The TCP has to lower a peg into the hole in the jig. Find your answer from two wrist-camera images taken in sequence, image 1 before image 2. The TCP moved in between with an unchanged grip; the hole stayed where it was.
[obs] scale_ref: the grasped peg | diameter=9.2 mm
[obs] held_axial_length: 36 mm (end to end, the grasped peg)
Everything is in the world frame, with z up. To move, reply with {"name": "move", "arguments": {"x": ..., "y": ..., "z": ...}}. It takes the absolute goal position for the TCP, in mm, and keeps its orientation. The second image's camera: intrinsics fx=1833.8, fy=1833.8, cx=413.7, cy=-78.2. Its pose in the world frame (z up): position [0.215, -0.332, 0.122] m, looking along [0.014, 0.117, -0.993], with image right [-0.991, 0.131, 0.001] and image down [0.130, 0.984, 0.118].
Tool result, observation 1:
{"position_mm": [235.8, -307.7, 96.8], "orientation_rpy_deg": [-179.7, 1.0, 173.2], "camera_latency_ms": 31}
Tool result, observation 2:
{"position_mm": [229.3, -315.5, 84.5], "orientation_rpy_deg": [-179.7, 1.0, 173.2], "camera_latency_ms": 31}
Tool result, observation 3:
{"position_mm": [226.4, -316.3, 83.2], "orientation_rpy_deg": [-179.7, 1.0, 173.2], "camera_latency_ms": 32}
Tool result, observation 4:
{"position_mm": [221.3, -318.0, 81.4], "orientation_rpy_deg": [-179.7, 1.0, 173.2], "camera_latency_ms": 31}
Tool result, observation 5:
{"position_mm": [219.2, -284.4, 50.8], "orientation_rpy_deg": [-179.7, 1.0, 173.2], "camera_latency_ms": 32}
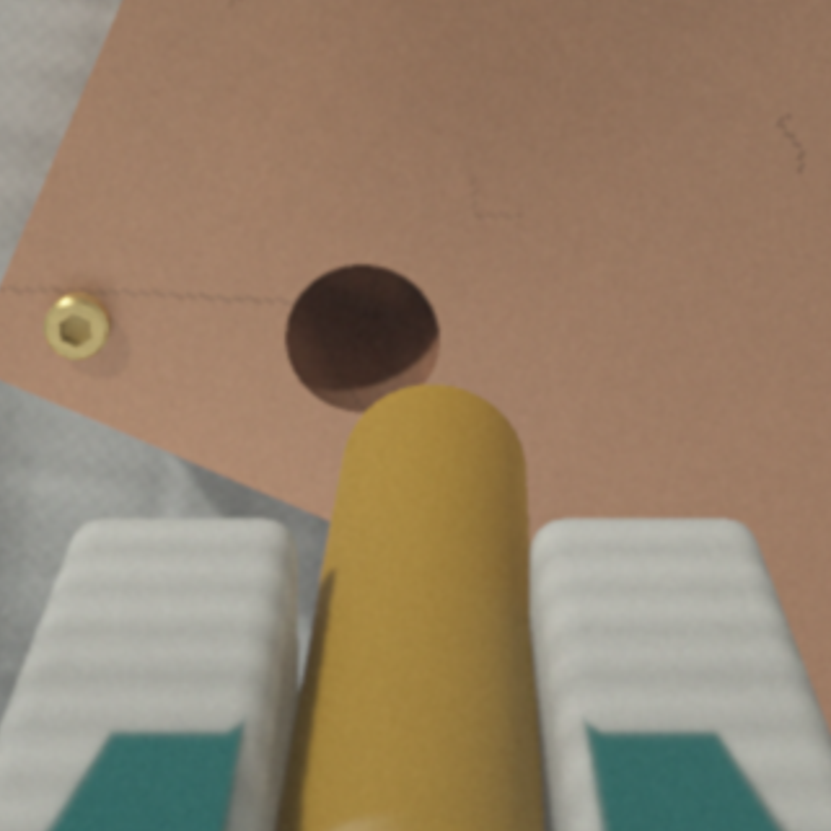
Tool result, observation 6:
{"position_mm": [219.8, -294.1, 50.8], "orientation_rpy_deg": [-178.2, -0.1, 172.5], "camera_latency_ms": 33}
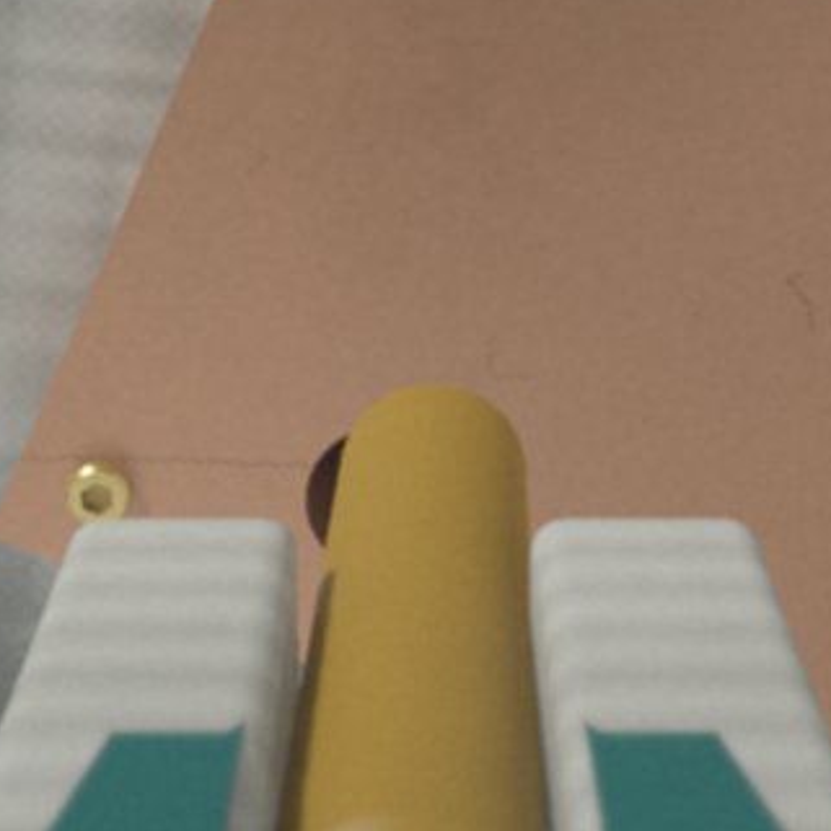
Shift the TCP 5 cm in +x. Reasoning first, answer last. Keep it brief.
Now at [219.8, -294.1, 50.8]
Move by [50.0, 0.0, 0.0]
x: 219.8 + 50.0 = 269.8
y: -294.1 + 0.0 = -294.1
z: 50.8 + 0.0 = 50.8
Final answer: {"name": "move", "arguments": {"x": 269.8, "y": -294.1, "z": 50.8}}
